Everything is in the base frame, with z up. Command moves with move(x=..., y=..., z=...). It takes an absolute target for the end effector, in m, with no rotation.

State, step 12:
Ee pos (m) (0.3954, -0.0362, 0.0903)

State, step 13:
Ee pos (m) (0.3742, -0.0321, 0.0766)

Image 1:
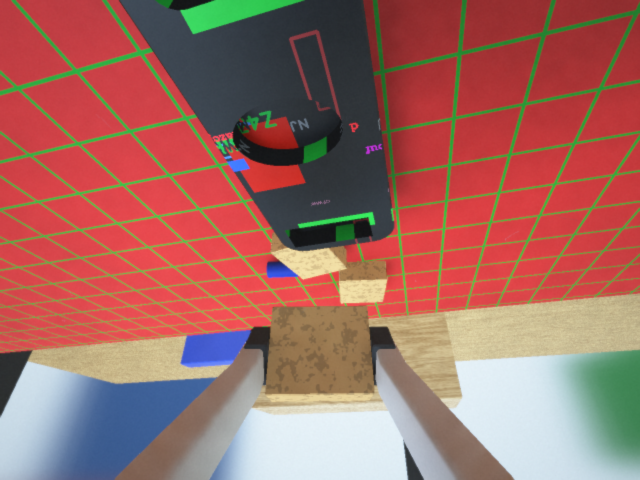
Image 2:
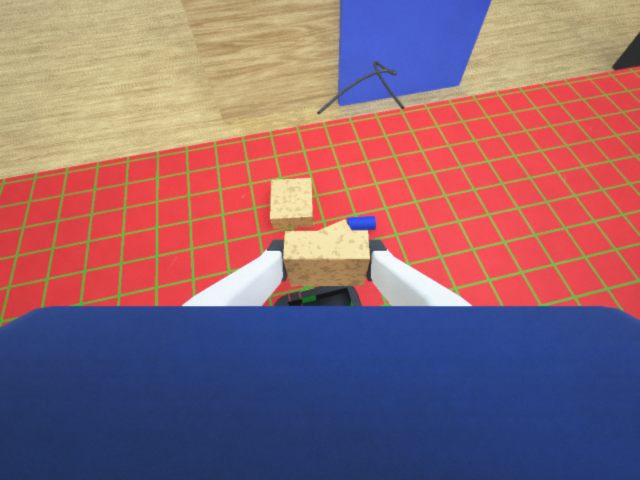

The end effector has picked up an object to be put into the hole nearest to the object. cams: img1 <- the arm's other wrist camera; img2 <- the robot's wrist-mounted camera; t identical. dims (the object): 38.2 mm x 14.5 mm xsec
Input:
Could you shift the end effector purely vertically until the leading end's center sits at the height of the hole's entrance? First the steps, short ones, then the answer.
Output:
Now at (0.3742, -0.0321, 0.0766)
Move by (0.0000, 0.0000, -0.0366)
x: 0.3742 + 0.0000 = 0.3742
y: -0.0321 + 0.0000 = -0.0321
z: 0.0766 - 0.0366 = 0.0400
Final answer: move(x=0.3742, y=-0.0321, z=0.0400)

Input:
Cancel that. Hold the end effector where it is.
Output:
move(x=0.3742, y=-0.0321, z=0.0766)

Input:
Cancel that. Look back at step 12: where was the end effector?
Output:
(0.3954, -0.0362, 0.0903)
